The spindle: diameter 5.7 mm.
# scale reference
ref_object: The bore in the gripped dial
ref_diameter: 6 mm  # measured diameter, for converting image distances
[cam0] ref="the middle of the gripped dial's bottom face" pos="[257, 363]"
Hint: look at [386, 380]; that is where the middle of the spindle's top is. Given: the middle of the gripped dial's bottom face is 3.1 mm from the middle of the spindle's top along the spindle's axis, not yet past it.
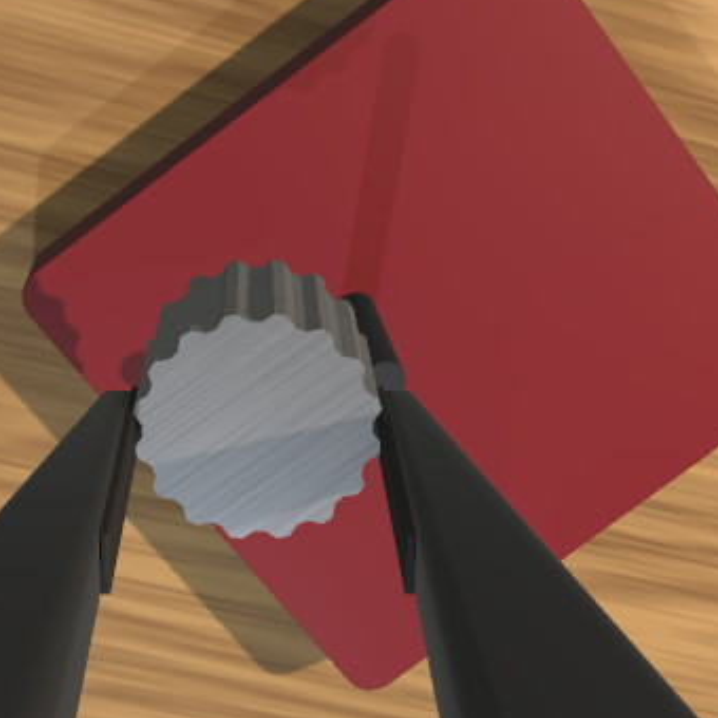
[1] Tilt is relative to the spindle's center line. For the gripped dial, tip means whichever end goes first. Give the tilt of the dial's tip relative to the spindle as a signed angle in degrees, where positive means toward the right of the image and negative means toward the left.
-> +4°

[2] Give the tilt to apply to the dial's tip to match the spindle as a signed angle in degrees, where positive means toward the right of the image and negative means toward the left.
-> -4°

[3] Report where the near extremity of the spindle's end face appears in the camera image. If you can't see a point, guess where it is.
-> [381, 362]

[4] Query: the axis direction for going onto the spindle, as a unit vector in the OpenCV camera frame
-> [-0.06, -0.18, 0.98]

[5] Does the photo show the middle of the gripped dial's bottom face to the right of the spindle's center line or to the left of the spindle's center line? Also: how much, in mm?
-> Left, 16.4 mm

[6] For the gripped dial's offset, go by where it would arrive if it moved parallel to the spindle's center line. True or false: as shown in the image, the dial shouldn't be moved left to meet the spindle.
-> True

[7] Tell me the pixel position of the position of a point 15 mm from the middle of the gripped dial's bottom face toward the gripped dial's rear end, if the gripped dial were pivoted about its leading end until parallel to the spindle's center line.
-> [265, 414]

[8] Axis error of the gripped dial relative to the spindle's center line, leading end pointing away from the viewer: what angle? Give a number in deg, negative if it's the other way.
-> -2

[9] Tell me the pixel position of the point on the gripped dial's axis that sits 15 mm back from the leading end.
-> [257, 419]

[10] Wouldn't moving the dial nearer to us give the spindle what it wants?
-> No

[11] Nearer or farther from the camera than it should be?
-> nearer

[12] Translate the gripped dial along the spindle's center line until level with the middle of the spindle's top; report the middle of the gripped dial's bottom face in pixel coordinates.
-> [256, 354]
